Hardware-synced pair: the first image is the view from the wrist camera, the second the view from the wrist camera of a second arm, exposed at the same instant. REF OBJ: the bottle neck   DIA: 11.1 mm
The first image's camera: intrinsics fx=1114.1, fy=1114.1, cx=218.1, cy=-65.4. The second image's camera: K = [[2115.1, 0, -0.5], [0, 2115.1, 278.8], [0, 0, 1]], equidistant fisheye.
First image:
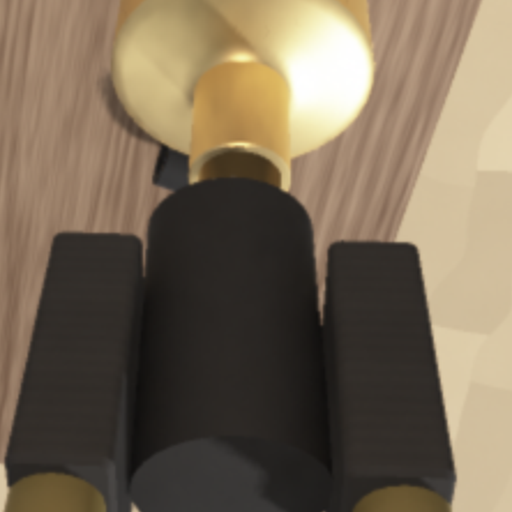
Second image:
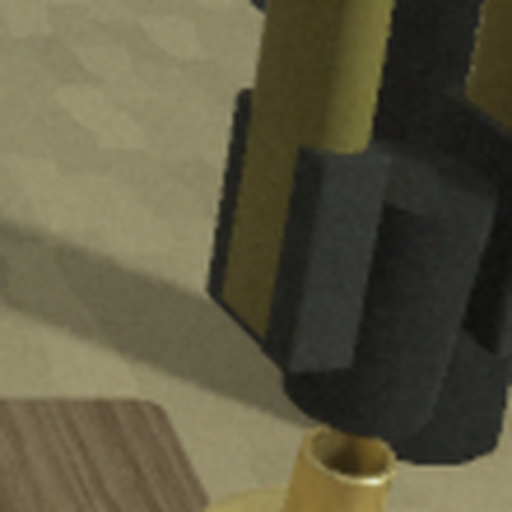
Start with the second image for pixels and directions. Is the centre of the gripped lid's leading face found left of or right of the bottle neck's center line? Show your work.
Leading end at (355, 396), bottle neck at (349, 452)
Gap along the axis ≈ 7.3 mm
Pushed straight on, it lands at (340, 451)
Its miss has a component of 8.7 px left
Scale that way ≈ 8.99 px/mm
Offset = 8.7 / 8.99 = 1.0 mm
=> Left
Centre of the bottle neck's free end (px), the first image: (239, 180)
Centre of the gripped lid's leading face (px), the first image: (230, 231)
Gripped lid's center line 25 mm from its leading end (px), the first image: (231, 468)
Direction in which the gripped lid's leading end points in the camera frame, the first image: [0.00, -0.58, 0.81]
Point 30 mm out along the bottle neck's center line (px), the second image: (413, 217)
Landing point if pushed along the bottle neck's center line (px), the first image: (231, 177)
